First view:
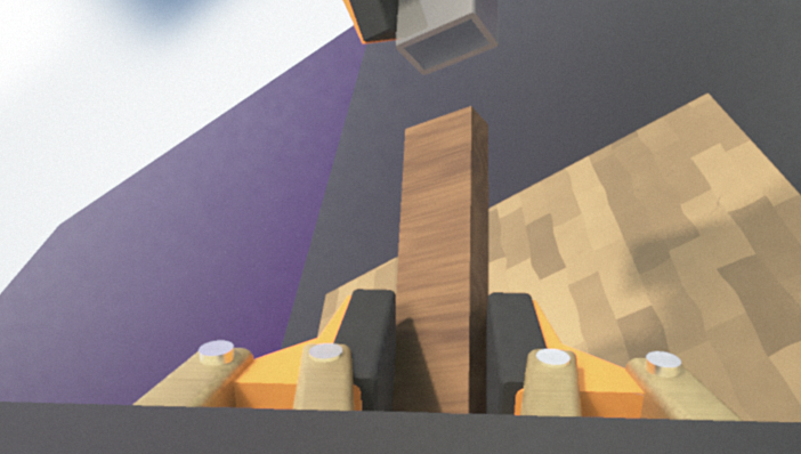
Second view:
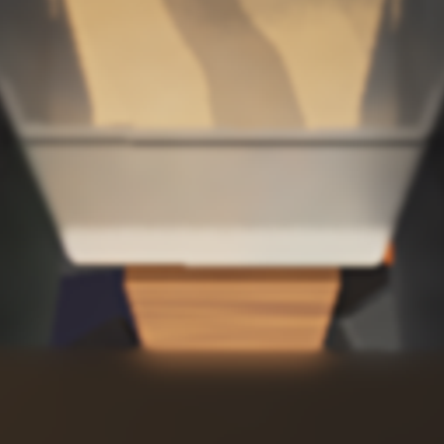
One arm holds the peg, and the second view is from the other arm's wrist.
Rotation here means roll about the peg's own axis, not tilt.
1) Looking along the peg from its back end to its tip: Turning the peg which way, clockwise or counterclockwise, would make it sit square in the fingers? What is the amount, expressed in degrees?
clockwise, 32 degrees
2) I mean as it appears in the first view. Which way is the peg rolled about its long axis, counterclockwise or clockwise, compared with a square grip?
counterclockwise
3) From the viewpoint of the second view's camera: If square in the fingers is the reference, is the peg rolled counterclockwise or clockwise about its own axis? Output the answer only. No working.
clockwise
